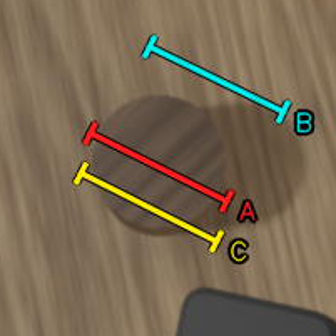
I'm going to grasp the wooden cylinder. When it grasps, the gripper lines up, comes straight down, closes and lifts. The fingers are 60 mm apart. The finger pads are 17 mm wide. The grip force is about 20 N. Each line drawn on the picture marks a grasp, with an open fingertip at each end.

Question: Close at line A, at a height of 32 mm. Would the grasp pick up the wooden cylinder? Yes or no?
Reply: Yes
